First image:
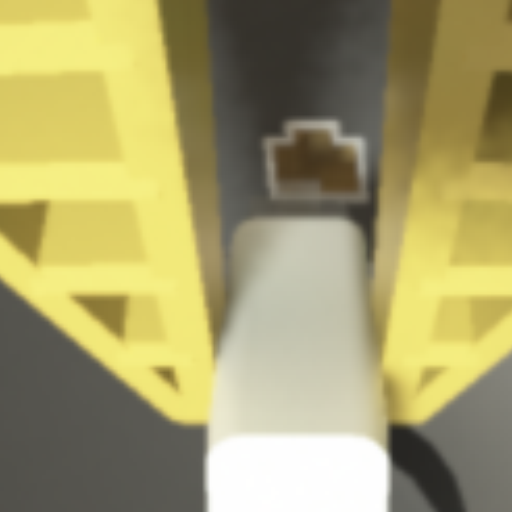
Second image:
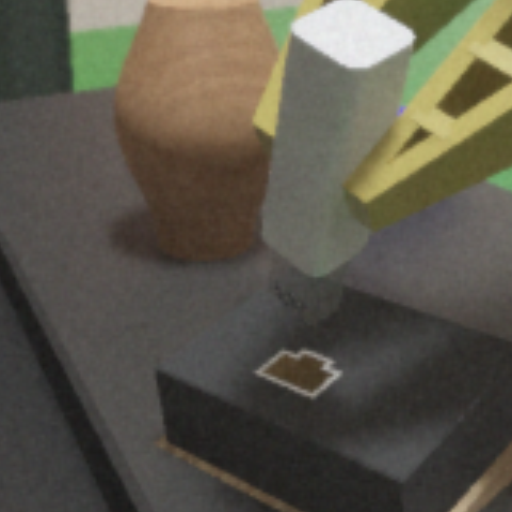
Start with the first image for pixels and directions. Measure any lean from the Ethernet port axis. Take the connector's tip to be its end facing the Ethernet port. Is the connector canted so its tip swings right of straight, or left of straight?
Left
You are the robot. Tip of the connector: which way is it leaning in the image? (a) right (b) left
b
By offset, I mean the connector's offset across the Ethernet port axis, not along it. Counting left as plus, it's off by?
-3.5 mm
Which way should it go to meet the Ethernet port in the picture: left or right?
Left
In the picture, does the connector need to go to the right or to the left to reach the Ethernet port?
It needs to go to the left.
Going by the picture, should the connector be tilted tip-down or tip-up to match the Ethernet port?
tip-down
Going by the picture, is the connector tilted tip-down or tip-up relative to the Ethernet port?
tip-up
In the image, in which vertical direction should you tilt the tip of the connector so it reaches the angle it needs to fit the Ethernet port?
Down
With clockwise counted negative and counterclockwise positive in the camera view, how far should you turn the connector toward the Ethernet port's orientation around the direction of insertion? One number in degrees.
+6°
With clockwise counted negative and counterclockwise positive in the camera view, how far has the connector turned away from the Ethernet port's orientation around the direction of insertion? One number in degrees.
-6°
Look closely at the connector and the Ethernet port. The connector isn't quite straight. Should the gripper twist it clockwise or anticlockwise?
anticlockwise
